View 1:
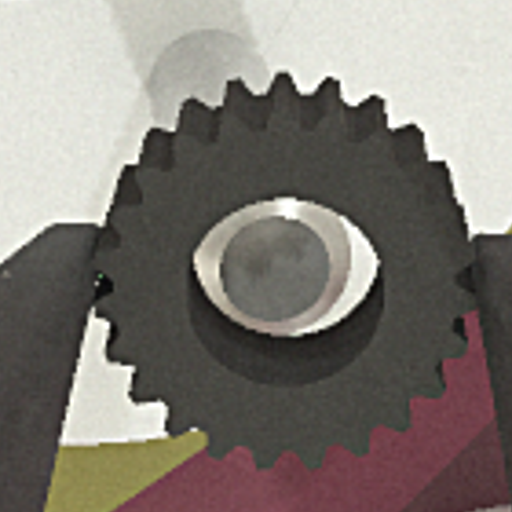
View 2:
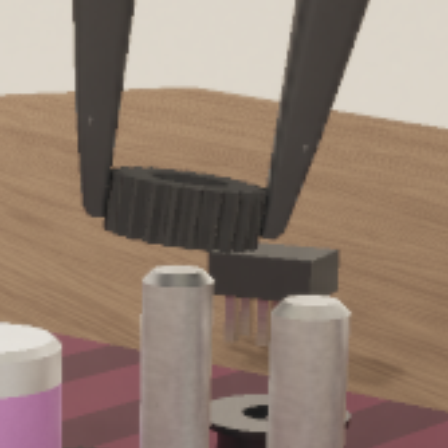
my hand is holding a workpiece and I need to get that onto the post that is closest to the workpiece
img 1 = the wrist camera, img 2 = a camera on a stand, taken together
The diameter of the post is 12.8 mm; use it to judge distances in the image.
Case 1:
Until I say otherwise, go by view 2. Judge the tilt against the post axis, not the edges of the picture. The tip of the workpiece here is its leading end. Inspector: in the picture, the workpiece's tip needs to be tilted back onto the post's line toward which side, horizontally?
Right
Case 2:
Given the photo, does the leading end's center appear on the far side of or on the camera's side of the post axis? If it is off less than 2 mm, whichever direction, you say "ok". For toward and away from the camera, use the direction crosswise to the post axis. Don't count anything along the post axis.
camera's side
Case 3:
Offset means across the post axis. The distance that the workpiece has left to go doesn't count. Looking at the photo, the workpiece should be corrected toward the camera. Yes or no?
No
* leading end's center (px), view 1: [286, 247]
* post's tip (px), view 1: [275, 269]
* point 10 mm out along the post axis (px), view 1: [290, 312]
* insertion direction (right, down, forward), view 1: [-0.16, -0.28, 0.95]
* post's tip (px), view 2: [178, 269]
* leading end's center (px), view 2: [180, 237]
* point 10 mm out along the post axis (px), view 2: [179, 213]
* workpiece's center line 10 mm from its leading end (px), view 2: [188, 180]
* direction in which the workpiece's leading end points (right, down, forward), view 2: [-0.12, 0.95, 0.28]
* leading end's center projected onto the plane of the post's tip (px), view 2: [179, 273]
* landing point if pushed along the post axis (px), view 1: [276, 221]
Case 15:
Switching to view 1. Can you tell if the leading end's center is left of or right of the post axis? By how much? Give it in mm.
right, 1 mm
